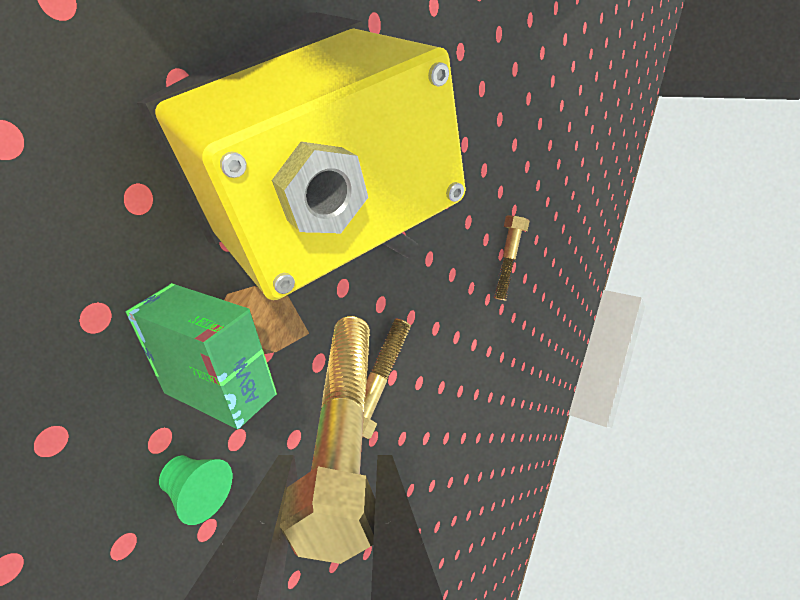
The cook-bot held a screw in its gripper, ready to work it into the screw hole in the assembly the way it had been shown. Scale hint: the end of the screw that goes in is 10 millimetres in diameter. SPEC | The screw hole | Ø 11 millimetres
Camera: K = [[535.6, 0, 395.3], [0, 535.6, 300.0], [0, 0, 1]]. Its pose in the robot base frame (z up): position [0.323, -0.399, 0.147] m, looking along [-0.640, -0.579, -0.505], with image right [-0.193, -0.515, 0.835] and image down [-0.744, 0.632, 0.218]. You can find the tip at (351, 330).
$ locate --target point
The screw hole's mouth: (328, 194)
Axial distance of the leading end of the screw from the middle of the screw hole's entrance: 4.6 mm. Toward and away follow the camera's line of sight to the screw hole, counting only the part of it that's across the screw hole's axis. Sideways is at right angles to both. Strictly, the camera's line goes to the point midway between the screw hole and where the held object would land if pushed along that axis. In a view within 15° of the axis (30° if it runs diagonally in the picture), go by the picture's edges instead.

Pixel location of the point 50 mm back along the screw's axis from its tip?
(334, 480)

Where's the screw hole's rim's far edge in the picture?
(341, 207)

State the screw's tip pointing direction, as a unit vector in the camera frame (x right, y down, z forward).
[0.00, -0.54, 0.84]

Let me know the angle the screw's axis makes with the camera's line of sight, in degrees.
36°

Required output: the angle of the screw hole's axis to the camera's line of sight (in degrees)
33°

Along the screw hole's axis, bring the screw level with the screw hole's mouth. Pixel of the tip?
(344, 321)

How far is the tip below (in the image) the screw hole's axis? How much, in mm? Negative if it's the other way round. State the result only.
22

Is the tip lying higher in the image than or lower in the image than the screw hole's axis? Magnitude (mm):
lower, 22 mm

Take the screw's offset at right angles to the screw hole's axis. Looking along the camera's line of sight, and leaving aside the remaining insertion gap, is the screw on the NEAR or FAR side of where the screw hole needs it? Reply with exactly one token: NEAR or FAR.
FAR

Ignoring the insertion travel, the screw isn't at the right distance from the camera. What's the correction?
Bring it closer to the camera.

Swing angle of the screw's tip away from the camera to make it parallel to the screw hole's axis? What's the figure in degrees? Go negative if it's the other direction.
-22

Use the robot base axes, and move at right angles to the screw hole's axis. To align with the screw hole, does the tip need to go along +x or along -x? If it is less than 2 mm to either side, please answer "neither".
+x

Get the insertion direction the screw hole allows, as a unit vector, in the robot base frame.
[0.00, -0.42, -0.91]

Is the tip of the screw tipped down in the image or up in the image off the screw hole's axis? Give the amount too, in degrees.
up, 25°

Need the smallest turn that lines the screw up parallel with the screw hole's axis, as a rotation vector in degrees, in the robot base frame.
[32, -7, 3]

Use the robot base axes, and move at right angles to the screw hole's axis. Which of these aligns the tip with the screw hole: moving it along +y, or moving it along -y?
-y
